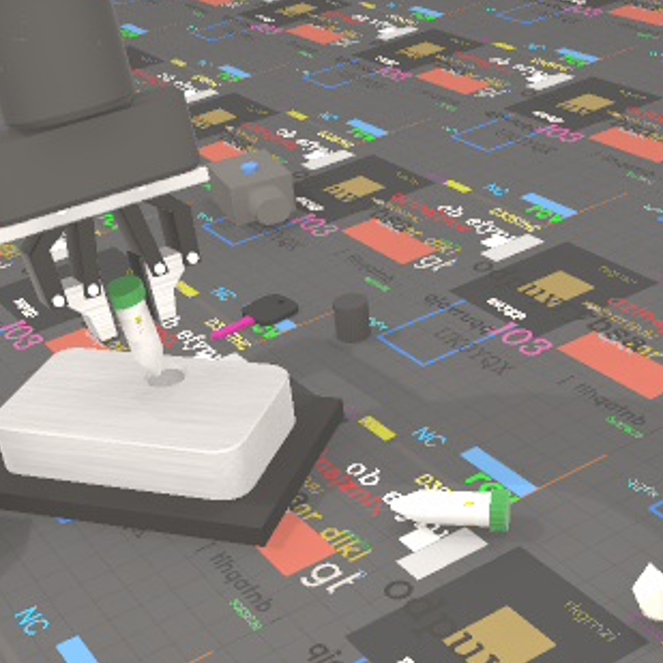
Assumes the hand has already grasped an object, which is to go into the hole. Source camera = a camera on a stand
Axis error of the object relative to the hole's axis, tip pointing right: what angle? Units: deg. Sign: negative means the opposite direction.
8
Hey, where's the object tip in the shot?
[157, 374]
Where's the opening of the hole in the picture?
[166, 375]
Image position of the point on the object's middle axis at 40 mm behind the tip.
[127, 299]
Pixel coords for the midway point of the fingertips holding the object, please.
[132, 323]
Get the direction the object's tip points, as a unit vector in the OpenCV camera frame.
[0.25, 0.74, 0.63]
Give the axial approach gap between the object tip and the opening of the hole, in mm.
2 mm
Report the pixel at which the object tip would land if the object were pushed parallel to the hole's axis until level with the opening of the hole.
[157, 377]
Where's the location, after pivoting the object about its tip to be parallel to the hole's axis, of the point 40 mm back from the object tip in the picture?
[139, 293]
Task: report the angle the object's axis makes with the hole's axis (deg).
8°
